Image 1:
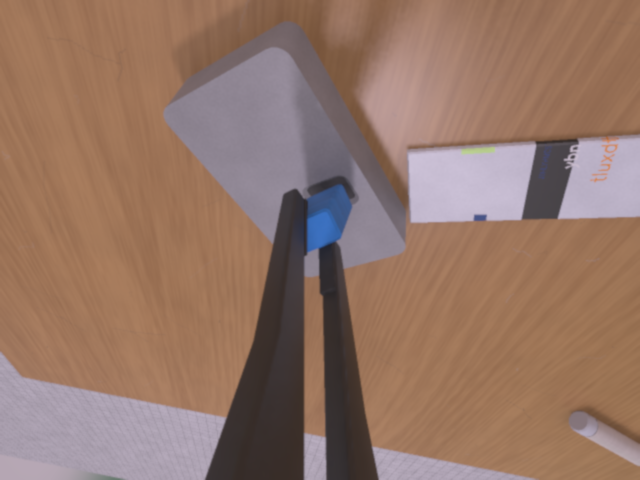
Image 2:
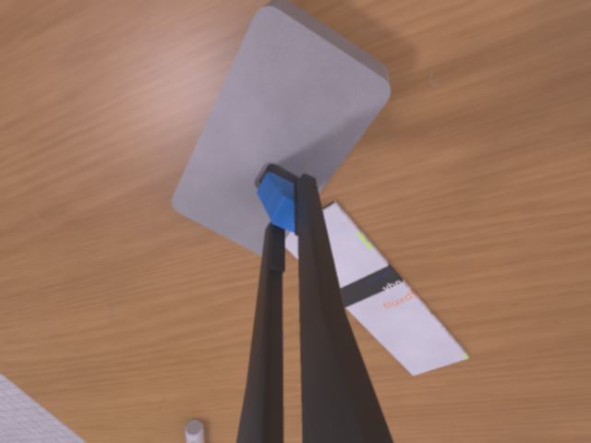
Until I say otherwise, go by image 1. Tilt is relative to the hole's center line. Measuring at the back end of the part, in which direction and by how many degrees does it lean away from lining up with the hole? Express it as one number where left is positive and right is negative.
+5°

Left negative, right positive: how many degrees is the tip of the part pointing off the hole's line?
5°

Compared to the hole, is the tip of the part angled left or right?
Right.

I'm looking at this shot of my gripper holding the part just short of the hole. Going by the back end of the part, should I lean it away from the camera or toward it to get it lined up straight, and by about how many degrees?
Away from the camera, 26°
